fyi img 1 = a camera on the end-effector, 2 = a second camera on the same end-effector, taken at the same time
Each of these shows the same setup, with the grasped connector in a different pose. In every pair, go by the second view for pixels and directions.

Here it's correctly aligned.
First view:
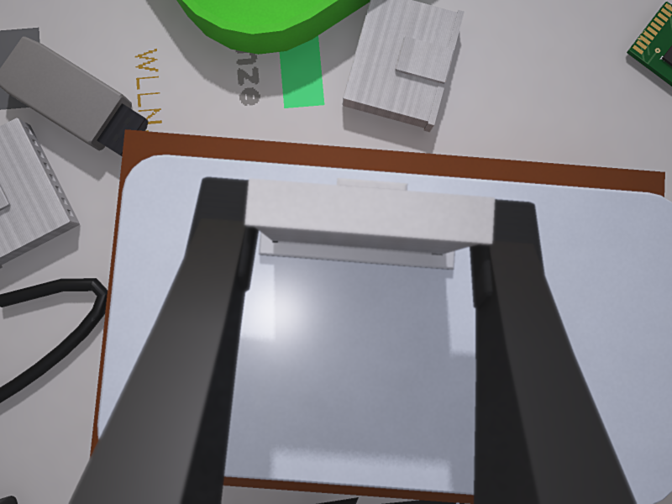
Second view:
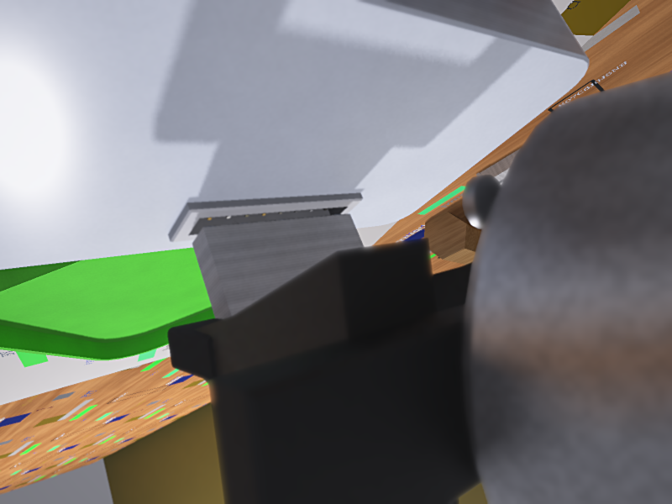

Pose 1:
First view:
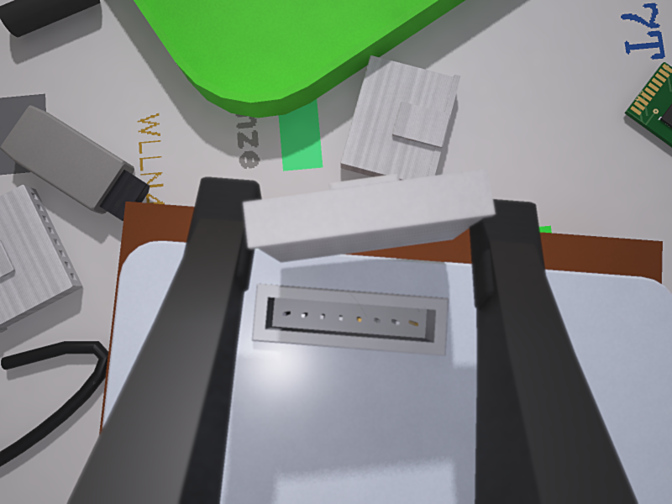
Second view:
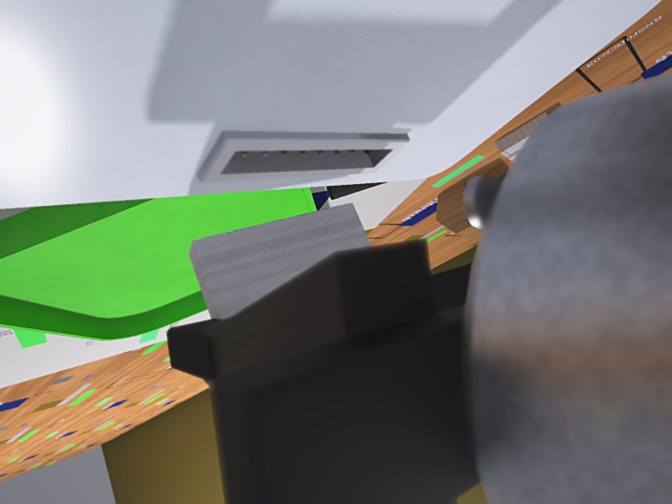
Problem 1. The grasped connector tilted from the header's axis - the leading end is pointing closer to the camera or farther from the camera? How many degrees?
2° closer
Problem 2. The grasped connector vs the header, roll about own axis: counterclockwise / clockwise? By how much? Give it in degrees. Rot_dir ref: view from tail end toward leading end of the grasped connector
12° counterclockwise
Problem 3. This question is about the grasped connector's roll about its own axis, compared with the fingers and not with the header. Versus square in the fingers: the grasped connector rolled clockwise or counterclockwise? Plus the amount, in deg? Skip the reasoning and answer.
12° counterclockwise
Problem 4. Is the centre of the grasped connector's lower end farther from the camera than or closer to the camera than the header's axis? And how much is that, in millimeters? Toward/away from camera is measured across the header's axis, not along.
13 mm farther

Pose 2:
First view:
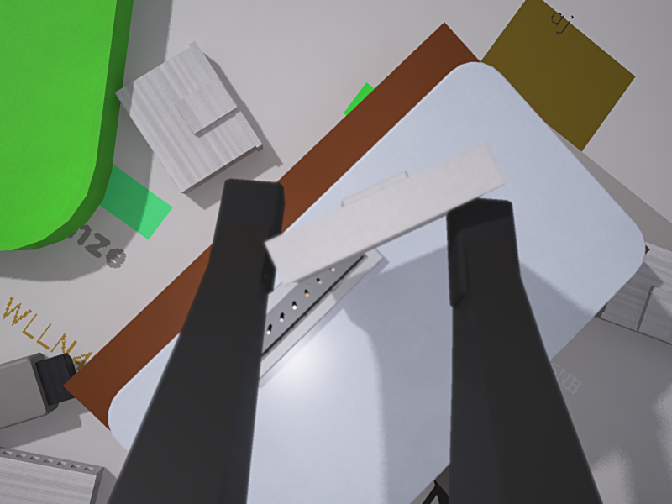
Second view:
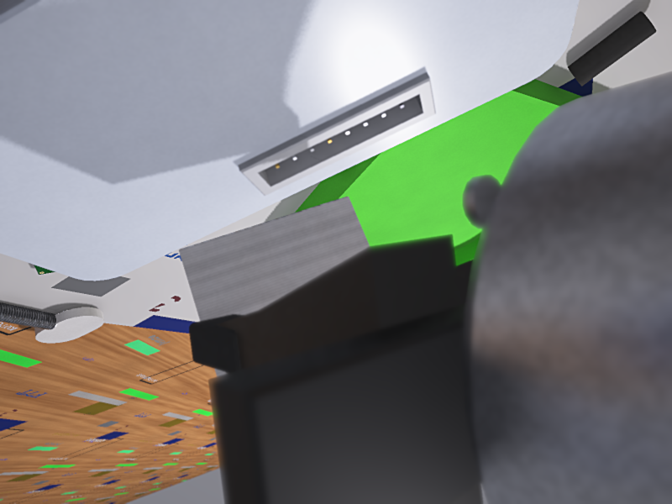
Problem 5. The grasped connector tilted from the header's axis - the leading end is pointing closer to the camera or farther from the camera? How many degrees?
6° closer
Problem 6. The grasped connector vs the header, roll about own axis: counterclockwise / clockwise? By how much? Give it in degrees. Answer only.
20° clockwise
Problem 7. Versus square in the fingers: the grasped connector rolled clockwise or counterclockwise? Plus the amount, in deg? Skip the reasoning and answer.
29° counterclockwise
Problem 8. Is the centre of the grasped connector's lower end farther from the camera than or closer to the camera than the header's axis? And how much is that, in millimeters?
5 mm farther

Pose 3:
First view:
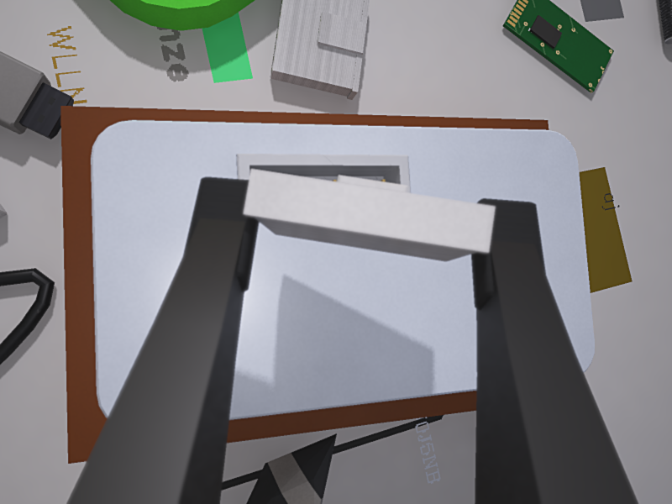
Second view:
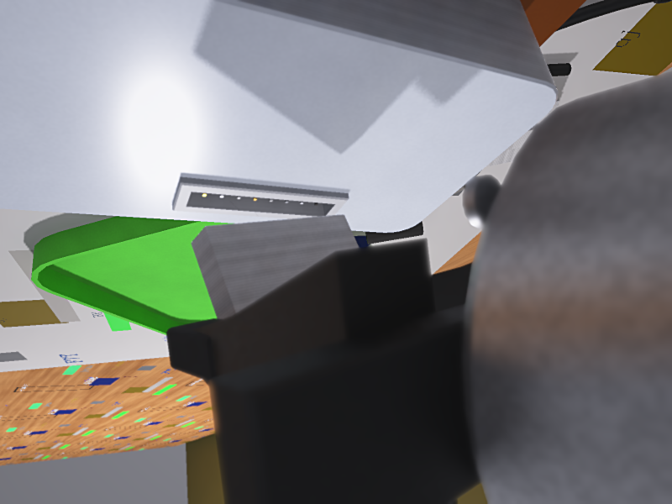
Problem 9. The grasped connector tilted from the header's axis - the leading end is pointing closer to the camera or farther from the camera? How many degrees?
6° closer
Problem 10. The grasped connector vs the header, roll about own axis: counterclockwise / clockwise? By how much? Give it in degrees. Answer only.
13° clockwise
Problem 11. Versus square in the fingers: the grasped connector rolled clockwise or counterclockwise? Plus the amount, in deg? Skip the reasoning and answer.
5° clockwise
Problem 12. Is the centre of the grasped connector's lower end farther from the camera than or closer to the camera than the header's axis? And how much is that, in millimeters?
15 mm closer

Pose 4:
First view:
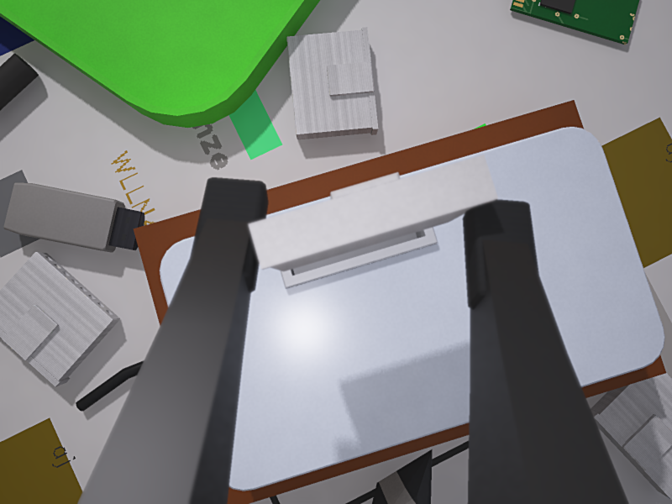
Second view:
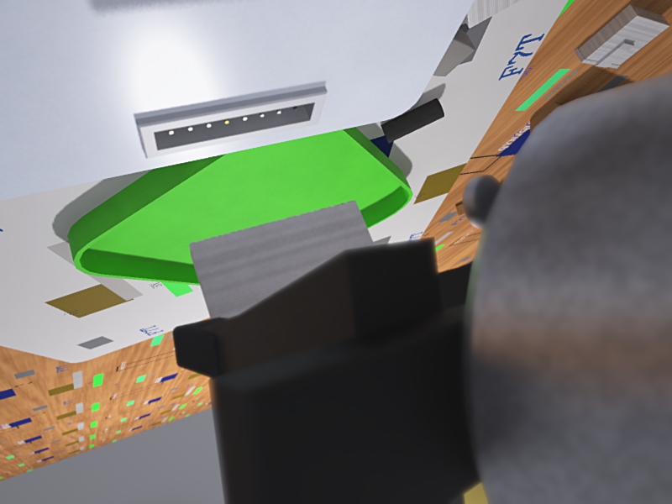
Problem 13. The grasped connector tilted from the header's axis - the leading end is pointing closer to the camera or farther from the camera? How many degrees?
0°
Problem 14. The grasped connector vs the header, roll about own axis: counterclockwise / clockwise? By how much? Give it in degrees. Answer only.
0°
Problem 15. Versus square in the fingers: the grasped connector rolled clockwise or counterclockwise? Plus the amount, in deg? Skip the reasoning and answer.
21° counterclockwise
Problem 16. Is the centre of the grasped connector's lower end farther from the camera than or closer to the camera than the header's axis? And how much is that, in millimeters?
0 mm
